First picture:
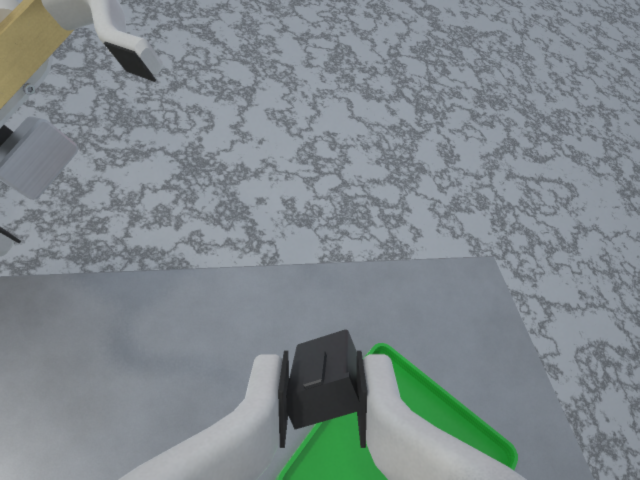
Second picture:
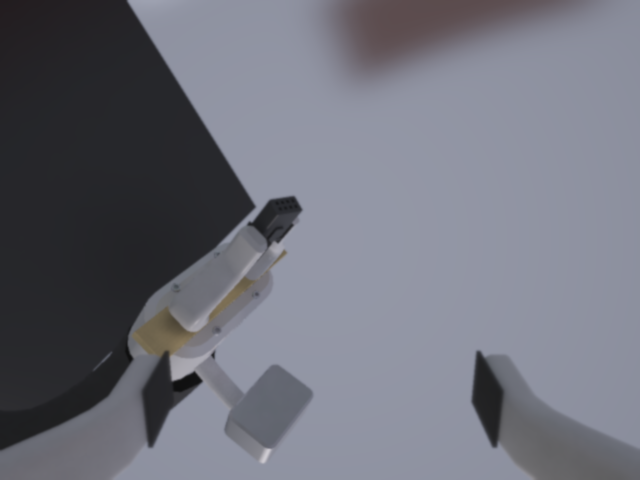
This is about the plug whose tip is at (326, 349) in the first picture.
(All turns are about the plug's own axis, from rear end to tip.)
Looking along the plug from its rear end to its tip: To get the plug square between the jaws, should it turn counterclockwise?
no
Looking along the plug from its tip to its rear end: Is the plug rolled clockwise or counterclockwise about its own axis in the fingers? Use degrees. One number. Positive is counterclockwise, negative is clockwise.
-21
